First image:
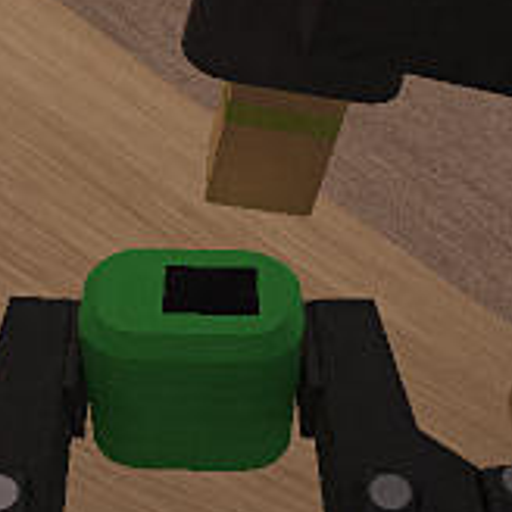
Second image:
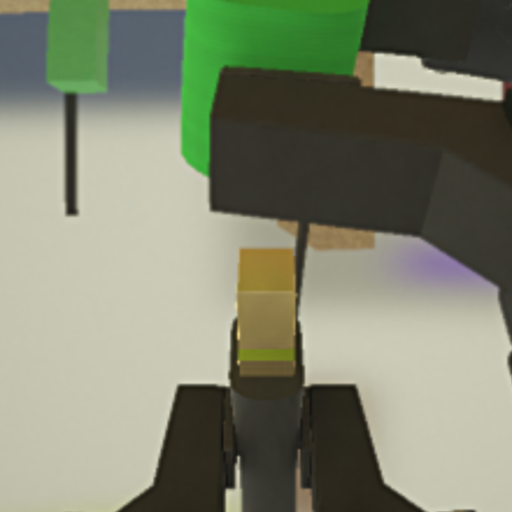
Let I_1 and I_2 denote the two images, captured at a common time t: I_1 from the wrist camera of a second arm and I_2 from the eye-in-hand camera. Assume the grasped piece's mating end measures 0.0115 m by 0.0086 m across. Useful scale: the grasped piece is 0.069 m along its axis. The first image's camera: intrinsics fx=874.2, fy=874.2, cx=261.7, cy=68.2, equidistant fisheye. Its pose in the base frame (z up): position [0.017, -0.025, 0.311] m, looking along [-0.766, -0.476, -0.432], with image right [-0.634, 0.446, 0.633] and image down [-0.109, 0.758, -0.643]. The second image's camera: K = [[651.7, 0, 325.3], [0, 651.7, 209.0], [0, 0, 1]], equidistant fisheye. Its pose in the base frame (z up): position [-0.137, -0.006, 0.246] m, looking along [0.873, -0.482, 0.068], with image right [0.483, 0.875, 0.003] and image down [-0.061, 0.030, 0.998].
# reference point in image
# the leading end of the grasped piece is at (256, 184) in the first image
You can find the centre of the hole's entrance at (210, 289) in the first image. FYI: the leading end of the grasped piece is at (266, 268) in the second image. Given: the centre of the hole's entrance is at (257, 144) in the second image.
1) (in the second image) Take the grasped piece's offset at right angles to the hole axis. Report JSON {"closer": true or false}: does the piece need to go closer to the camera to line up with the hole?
{"closer": false}
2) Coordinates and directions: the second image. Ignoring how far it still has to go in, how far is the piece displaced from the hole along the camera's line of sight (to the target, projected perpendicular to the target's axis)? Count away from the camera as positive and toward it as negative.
-4.6 mm
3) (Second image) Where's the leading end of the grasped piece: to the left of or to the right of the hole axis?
right
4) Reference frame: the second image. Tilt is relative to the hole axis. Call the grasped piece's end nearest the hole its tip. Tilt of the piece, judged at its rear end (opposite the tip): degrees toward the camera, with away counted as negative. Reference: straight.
9°
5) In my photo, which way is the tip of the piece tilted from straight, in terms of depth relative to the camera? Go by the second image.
Away from the camera
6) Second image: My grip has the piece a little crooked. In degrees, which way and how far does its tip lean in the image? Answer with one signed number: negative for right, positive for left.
6°
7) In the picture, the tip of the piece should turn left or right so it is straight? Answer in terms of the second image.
right
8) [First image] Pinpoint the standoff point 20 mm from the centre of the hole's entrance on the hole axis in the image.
(213, 158)
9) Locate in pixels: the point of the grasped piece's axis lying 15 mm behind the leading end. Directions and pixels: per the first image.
(288, 73)
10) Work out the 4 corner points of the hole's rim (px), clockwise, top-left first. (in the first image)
(165, 265), (257, 267), (259, 315), (161, 313)
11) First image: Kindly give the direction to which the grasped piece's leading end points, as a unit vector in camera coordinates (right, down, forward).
[-0.21, 0.81, 0.54]
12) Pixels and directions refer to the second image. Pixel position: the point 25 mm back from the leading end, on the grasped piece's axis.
(266, 384)
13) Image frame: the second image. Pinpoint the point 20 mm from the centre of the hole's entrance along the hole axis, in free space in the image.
(246, 250)
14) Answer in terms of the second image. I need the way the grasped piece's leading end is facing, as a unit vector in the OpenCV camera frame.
[0.05, -0.86, -0.51]
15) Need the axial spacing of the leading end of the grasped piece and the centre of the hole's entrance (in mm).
18.7 mm
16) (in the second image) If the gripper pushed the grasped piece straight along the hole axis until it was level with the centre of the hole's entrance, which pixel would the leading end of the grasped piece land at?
(280, 167)
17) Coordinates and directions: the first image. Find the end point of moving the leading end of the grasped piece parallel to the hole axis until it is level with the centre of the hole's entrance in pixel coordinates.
(249, 307)
